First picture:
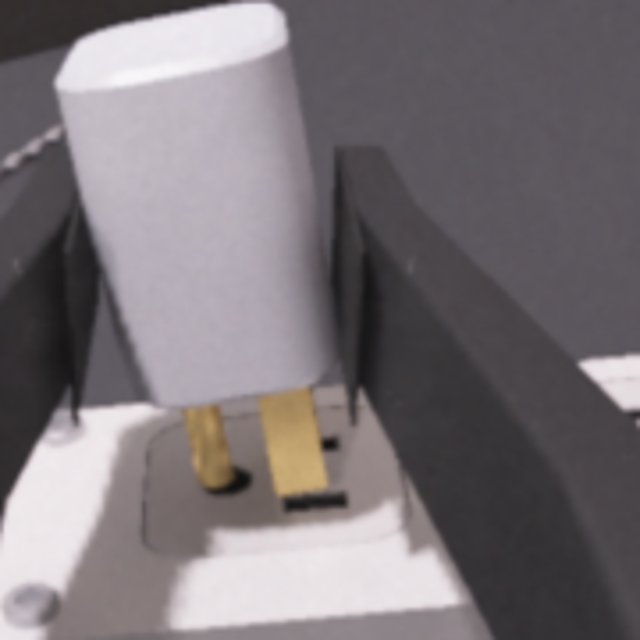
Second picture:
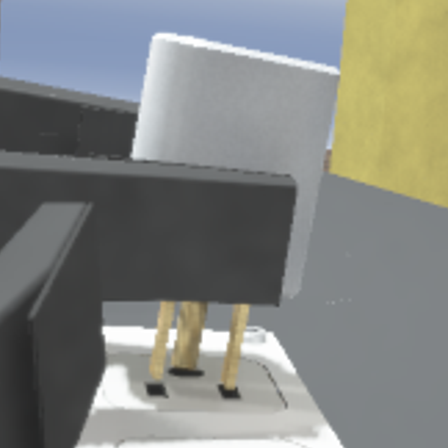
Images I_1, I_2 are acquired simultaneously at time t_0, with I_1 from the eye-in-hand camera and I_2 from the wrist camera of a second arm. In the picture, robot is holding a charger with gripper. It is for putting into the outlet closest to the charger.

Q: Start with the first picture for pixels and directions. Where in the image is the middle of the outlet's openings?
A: (272, 476)
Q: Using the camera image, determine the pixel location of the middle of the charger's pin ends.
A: (261, 473)
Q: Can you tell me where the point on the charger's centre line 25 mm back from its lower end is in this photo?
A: (224, 296)
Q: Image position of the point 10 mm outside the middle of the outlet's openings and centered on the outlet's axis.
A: (265, 411)
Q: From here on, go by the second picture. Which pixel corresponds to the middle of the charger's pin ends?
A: (187, 375)
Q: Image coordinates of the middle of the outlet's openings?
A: (189, 382)
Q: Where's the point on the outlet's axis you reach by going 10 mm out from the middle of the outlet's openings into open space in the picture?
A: (193, 327)
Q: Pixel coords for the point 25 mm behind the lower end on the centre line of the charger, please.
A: (212, 236)
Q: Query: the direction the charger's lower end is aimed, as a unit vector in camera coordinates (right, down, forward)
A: [-0.19, 0.97, 0.14]
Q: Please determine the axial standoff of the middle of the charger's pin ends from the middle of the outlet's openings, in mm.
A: 1 mm
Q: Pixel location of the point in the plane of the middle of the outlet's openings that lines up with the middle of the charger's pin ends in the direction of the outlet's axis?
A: (187, 379)
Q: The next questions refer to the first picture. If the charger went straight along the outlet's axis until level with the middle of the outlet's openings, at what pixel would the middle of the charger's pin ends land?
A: (262, 479)
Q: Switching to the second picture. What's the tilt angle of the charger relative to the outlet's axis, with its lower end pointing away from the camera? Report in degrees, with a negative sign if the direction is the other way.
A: -5.5
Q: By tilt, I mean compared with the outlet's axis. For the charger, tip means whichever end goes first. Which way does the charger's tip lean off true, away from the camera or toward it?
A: Toward
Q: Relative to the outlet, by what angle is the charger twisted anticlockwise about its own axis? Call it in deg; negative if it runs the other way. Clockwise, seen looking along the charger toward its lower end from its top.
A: 0.0
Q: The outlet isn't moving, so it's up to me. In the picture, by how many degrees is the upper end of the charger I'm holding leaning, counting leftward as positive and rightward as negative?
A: -5.7°
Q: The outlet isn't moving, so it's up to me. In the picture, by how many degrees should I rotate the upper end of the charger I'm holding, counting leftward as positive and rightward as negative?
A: 5.7°
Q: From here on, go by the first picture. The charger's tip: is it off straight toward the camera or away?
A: Toward, by 6.6°.
